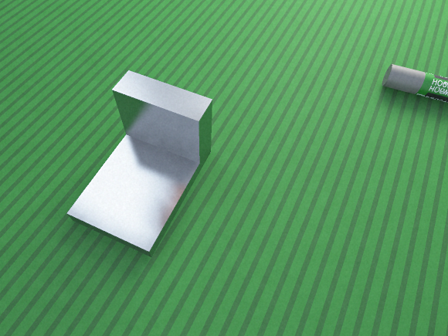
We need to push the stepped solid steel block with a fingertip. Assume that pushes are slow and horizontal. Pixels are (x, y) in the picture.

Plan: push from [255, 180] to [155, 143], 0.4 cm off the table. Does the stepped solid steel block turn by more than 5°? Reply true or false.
true
